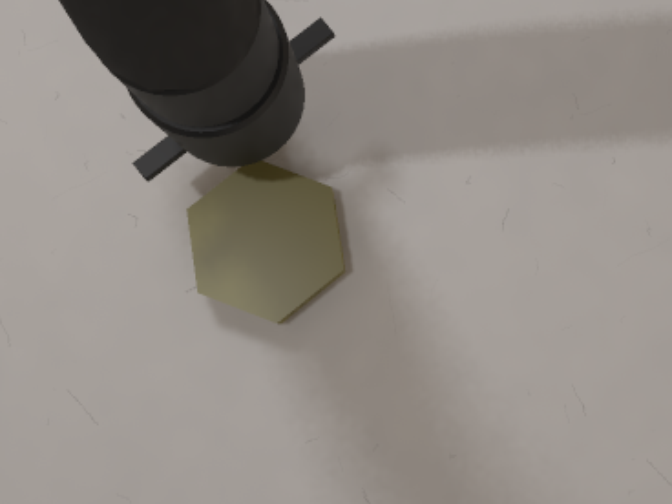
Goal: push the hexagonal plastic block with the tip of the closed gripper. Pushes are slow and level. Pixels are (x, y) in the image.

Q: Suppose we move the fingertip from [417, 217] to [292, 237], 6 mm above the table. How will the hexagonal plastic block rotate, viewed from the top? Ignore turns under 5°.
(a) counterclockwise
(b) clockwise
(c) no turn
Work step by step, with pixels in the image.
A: In the image, it goes mostly left.
The center of mass is at [267, 241].
The push's line passes through the center of mass.
Pushing left, through the center of mass, slides it with almost no turn.
Answer: c
